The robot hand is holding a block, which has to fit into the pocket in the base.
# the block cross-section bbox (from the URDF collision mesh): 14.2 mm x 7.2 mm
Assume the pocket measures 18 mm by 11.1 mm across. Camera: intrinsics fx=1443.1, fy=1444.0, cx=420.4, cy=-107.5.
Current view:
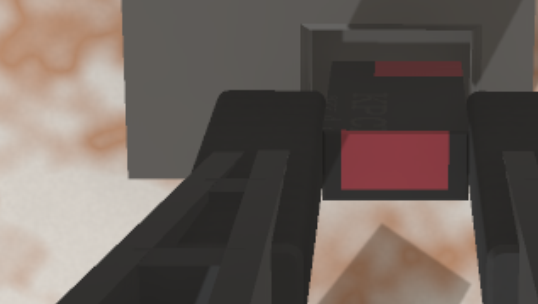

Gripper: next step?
It's lined up and straight, so push it straight in.
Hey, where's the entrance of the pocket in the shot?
[390, 80]
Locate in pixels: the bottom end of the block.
[396, 91]
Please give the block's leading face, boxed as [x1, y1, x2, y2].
[332, 60, 460, 122]
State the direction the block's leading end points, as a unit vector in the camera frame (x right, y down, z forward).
[-0.01, -0.22, 0.98]
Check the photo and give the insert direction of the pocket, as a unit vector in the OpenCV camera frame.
[-0.01, -0.22, 0.98]
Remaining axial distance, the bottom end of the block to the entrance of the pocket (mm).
1.1 mm
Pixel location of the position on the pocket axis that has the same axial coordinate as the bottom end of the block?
[390, 84]
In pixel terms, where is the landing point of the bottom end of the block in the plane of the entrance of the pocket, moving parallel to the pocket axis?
[396, 87]
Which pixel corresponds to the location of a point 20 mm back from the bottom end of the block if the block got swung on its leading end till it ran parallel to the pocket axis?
[395, 164]
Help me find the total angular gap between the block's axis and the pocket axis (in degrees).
0°
